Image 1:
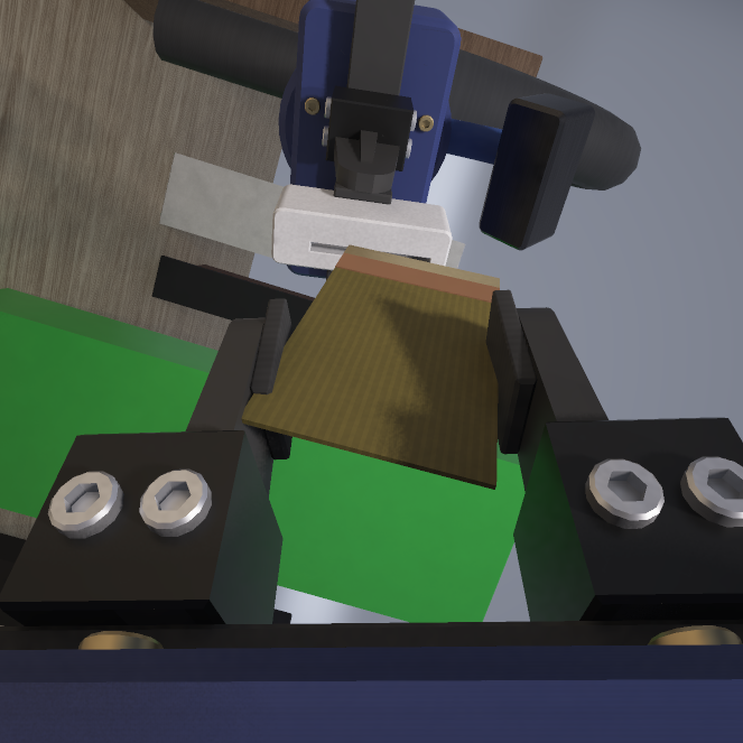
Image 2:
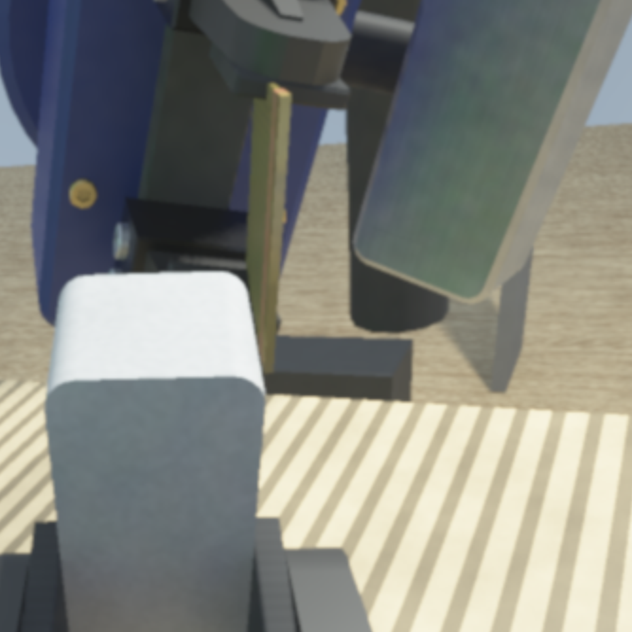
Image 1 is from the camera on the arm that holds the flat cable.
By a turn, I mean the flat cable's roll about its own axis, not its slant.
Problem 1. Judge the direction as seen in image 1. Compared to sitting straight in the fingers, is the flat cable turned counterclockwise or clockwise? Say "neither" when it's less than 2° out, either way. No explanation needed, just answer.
clockwise
